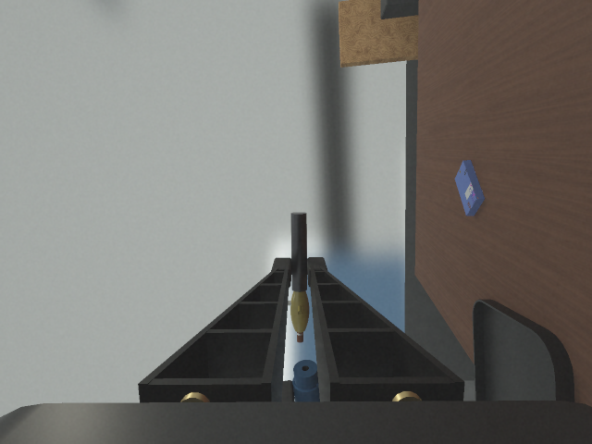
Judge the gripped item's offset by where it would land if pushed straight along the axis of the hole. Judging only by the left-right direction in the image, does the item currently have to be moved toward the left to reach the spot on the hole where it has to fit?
No
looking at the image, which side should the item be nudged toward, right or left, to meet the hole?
right
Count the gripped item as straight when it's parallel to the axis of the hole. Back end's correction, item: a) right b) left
b
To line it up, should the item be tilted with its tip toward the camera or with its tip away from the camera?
Tilt it 7° with its tip away from the camera.
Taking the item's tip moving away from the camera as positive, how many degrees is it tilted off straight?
-7°
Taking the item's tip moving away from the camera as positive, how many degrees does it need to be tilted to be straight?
7°
